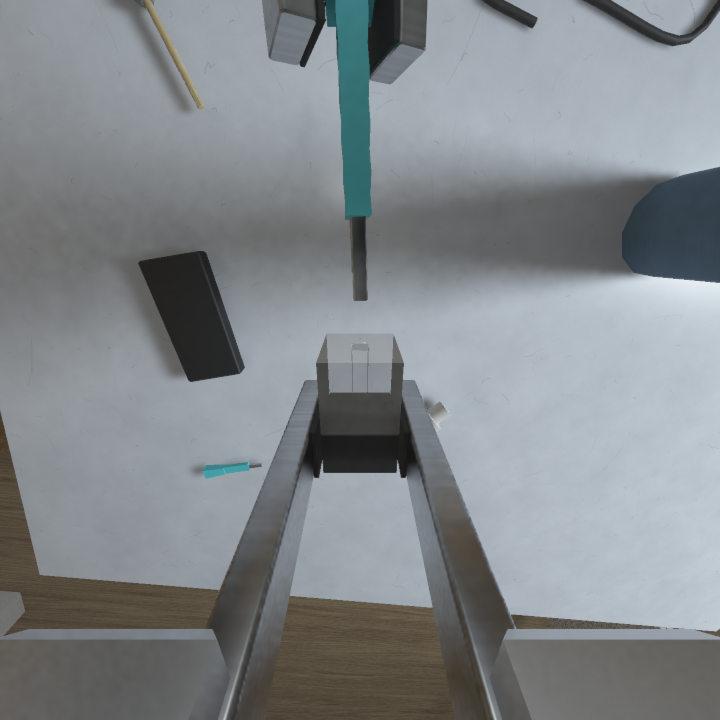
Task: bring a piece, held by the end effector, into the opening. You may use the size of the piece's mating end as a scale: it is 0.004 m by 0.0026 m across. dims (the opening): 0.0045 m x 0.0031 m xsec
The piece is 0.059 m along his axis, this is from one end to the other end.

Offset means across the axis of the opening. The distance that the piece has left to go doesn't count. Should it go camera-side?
Yes.

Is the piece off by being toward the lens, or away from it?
Away from the lens, 1.4 mm.

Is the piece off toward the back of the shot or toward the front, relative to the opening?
Toward the back

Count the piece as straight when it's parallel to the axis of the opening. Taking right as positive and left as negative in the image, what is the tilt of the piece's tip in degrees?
2°

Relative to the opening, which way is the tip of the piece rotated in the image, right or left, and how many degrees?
Right, 2 degrees
